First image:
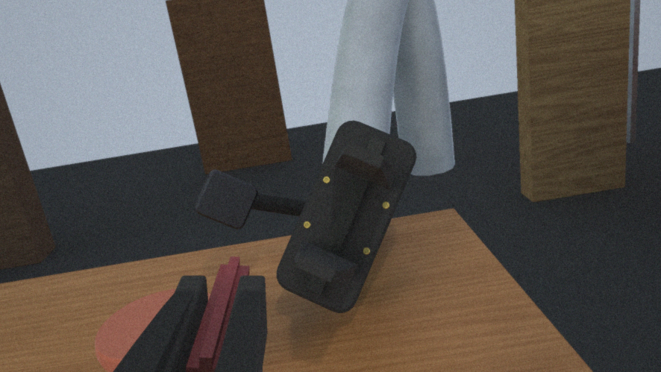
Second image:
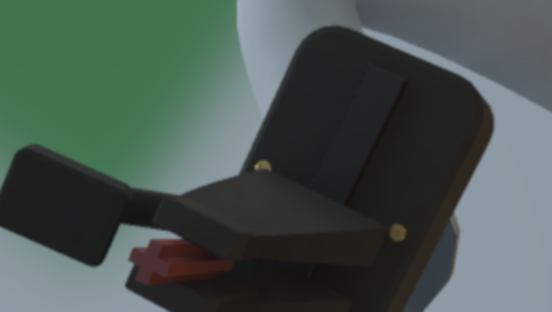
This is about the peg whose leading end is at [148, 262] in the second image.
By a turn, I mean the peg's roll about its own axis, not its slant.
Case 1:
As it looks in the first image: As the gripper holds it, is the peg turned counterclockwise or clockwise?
clockwise

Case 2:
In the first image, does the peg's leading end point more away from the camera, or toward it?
away
